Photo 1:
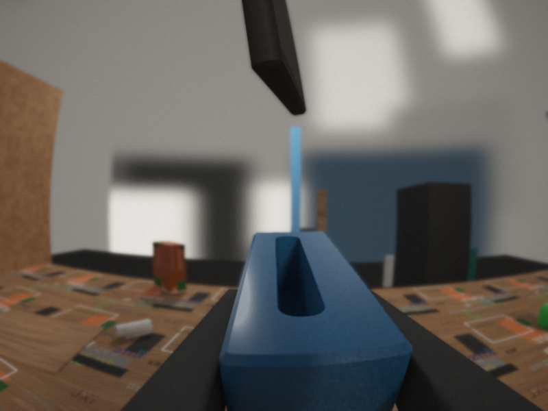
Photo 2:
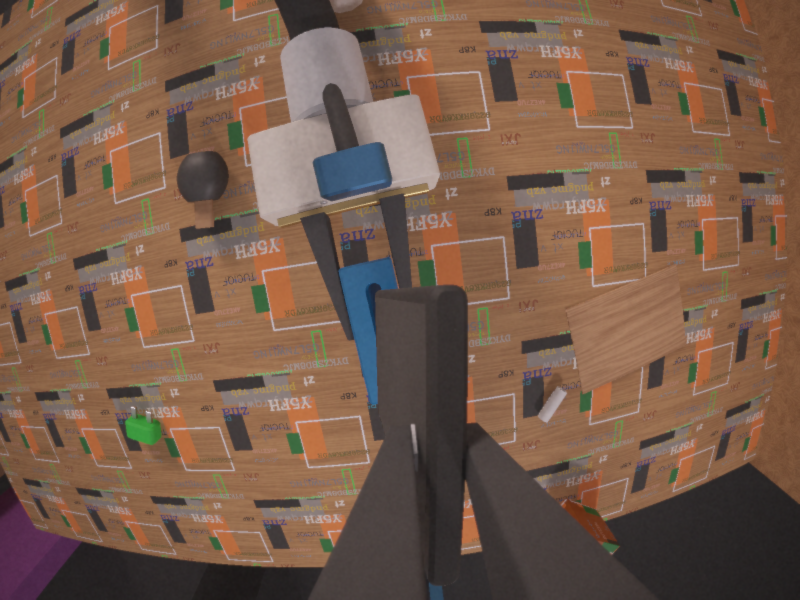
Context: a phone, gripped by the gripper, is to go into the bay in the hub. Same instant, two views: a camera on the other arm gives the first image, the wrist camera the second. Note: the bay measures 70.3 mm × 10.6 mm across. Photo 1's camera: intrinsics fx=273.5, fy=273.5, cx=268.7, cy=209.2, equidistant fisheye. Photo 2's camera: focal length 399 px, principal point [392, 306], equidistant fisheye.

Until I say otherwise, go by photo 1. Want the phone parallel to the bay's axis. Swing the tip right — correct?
no

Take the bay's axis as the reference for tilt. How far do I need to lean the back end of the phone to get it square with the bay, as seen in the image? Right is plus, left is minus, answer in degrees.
7°
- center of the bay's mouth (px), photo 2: [383, 335]
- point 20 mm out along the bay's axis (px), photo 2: [382, 339]
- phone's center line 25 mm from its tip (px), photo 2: [388, 361]

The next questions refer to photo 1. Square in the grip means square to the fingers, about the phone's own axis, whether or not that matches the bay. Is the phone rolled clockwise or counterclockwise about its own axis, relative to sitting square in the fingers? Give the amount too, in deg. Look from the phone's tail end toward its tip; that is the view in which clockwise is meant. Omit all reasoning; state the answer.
0 degrees
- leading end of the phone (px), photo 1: [288, 99]
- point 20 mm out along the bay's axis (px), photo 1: [292, 201]

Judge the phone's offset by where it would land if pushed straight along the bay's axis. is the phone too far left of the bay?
yes
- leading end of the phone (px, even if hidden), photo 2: [383, 353]

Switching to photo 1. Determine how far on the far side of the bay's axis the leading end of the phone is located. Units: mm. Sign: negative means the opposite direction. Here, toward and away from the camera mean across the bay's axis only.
2.5
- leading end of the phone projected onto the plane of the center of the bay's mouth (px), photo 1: [290, 259]
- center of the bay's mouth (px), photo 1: [292, 261]
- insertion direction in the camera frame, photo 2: [0.01, -0.06, 1.00]
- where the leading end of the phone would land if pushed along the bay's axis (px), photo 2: [385, 339]

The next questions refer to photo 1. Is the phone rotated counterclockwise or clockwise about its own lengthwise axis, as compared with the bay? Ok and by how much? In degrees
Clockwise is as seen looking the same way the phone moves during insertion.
12 degrees clockwise

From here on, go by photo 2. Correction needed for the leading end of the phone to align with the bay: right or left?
left
